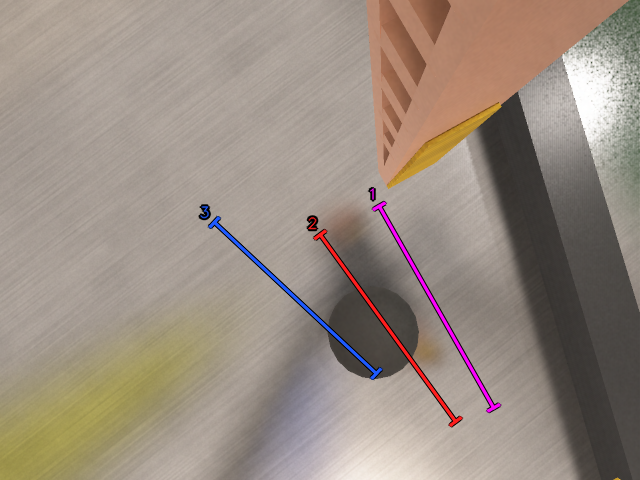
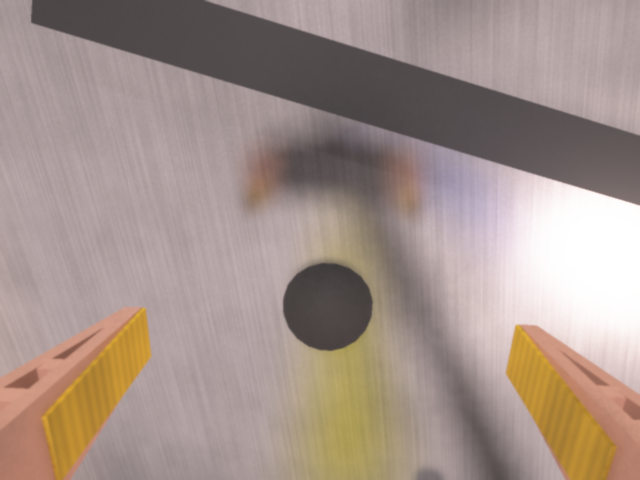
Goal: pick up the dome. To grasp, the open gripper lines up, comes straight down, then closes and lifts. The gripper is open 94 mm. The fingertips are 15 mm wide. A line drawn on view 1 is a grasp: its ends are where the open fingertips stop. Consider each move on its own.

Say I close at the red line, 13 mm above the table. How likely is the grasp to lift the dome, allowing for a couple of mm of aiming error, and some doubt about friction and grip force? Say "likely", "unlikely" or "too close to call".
unlikely

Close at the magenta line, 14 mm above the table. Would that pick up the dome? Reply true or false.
false
